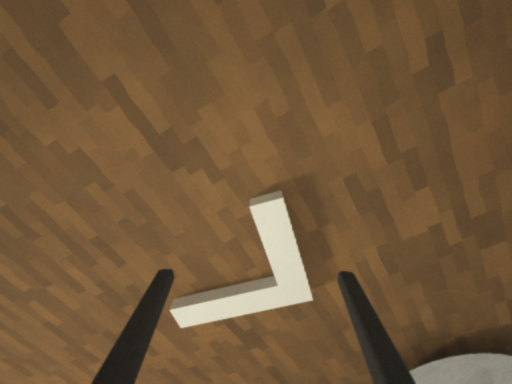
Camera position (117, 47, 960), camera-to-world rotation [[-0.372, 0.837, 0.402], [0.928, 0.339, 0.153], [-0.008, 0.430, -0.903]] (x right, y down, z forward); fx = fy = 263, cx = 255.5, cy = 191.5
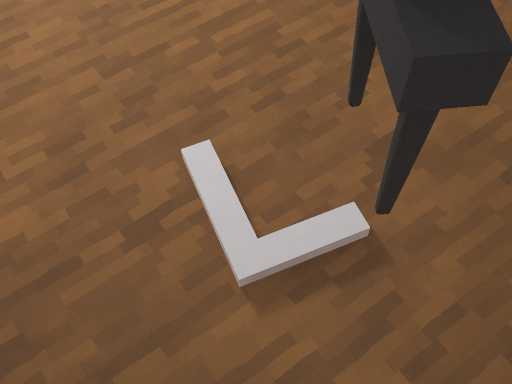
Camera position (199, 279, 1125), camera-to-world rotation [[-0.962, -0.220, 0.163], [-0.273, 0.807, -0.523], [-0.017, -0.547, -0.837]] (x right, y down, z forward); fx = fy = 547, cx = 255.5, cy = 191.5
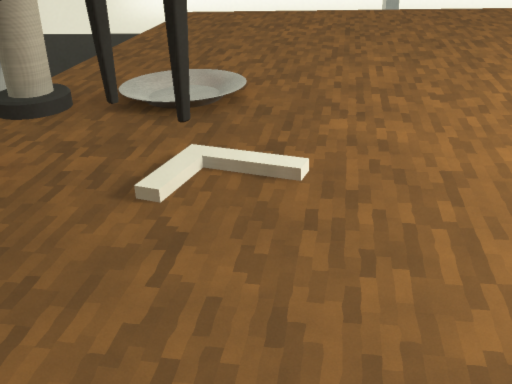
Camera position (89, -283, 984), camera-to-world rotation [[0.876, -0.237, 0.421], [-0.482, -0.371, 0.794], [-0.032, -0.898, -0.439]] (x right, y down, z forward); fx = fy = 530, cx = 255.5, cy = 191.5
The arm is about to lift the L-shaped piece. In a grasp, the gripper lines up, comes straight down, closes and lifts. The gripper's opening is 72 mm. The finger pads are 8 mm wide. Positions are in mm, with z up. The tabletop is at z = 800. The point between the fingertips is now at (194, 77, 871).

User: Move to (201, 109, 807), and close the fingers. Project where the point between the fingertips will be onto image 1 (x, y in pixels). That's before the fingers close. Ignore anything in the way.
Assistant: (294, 229)

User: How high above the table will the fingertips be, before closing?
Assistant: 7 mm

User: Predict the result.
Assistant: It's held firmly, and lifts cleanly.

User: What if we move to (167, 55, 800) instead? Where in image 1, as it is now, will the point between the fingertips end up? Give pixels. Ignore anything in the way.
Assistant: (239, 153)

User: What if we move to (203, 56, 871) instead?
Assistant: (202, 276)

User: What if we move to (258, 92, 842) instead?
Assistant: (240, 319)
